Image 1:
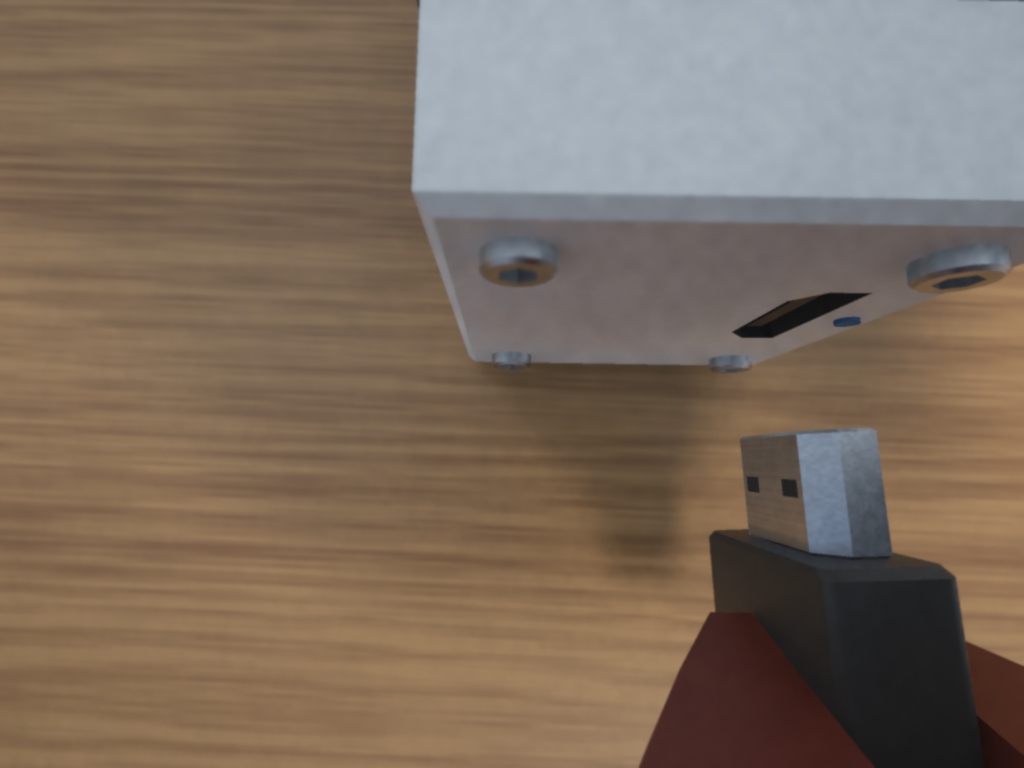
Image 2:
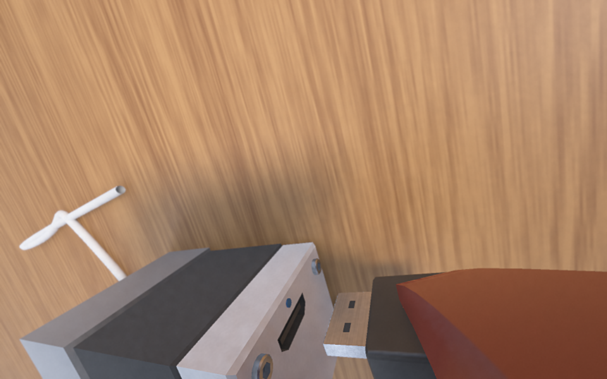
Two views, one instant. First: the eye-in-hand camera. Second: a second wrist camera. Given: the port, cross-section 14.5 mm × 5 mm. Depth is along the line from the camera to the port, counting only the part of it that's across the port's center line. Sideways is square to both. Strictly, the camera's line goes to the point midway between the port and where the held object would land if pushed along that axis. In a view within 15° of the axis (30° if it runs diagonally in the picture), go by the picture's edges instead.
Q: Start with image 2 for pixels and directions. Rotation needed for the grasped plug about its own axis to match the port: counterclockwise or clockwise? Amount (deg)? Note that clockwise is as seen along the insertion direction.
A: 0.8° clockwise

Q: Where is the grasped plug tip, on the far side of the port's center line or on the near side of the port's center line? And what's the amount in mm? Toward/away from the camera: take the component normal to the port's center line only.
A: 0 mm

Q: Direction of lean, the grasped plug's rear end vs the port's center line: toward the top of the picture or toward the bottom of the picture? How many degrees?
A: 1.7° up

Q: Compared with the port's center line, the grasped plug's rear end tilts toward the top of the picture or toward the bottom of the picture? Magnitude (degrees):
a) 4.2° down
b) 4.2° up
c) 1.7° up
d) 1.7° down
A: c

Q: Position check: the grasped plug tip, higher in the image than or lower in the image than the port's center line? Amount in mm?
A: 0 mm

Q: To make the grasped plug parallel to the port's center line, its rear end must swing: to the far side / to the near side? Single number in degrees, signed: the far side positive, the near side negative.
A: 2.0

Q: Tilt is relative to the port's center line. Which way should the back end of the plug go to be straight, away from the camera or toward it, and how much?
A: Away from the camera, 2.0 degrees.
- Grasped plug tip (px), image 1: [791, 433]
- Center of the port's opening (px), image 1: [785, 318]
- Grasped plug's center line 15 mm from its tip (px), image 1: [812, 621]
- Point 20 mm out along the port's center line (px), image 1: [799, 558]
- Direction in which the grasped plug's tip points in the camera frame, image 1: [-0.03, -0.99, 0.14]
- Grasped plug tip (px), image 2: [333, 323]
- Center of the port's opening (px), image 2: [294, 322]
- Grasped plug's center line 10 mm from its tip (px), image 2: [379, 324]
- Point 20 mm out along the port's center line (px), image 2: [381, 326]
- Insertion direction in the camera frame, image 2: [-0.90, 0.18, 0.39]
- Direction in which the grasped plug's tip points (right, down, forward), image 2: [-0.89, 0.23, 0.40]
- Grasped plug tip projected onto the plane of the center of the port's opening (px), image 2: [294, 321]
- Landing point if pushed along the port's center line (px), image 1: [784, 319]
